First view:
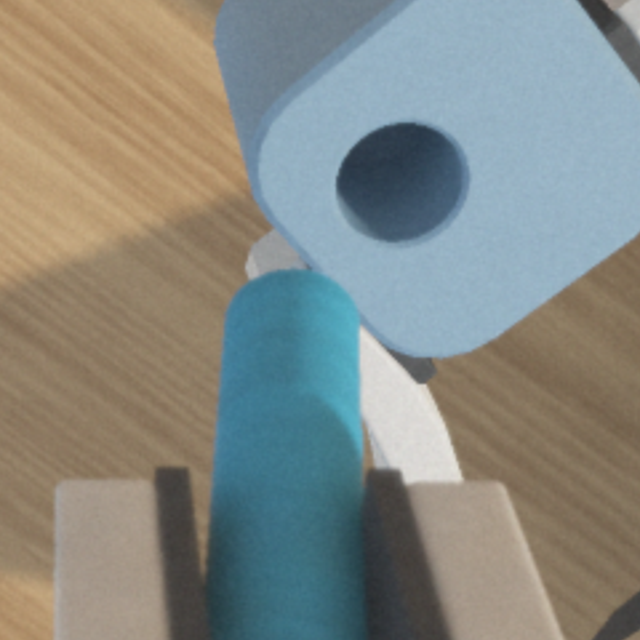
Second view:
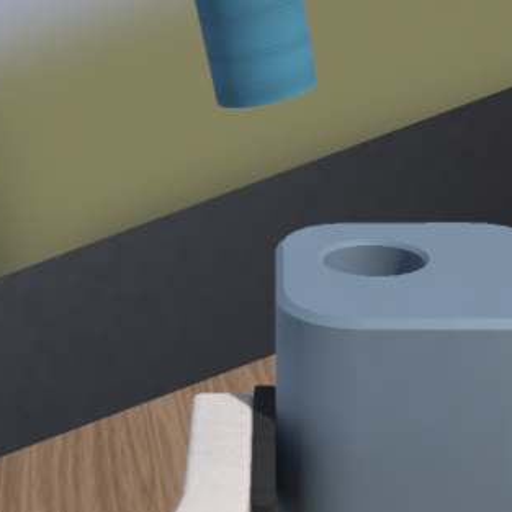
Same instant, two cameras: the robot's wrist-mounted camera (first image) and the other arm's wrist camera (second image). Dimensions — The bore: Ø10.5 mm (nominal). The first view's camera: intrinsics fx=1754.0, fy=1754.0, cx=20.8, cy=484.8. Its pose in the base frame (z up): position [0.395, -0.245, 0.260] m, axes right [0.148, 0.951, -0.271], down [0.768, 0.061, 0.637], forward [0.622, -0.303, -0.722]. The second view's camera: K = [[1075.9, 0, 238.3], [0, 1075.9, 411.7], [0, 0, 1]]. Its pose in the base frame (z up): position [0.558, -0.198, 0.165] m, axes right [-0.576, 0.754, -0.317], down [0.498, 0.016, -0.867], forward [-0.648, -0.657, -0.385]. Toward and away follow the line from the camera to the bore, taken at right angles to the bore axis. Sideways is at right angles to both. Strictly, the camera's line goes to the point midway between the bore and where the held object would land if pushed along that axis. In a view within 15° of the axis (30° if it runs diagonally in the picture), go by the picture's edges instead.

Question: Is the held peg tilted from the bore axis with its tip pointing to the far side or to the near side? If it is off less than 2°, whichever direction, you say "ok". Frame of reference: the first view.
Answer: near side

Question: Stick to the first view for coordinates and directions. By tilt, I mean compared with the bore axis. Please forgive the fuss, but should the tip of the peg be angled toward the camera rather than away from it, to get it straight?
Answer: No

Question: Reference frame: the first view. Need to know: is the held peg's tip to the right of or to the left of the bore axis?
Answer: left

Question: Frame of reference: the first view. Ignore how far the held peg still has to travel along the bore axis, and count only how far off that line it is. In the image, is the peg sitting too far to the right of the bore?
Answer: No

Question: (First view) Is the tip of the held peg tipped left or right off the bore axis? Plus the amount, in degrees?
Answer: right, 10°

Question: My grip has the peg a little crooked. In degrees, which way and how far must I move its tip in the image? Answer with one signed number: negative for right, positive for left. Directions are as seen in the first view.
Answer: 10°

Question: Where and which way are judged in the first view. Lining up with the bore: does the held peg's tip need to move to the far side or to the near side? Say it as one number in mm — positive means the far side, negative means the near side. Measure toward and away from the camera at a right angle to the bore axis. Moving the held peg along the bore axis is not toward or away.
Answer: -0.4

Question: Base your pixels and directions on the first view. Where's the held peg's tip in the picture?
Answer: [291, 325]

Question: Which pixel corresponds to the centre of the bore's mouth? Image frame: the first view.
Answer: [400, 185]

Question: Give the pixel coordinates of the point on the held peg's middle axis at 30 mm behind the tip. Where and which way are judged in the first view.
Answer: [283, 596]

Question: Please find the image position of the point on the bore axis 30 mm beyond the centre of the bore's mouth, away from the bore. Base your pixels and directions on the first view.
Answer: [475, 350]

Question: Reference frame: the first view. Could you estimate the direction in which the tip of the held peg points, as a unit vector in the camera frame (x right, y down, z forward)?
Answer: [0.13, -0.64, 0.76]

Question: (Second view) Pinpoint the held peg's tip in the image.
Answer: [266, 92]

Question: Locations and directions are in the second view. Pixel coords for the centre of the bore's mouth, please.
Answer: [373, 257]

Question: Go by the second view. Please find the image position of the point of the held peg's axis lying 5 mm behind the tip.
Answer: [256, 40]

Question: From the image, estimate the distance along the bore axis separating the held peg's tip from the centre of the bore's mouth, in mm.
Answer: 16.1 mm

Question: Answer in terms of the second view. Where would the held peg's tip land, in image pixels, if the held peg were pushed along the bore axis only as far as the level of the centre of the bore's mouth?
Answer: [267, 246]

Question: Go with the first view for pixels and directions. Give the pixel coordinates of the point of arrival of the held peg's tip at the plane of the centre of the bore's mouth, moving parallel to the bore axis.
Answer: [268, 240]
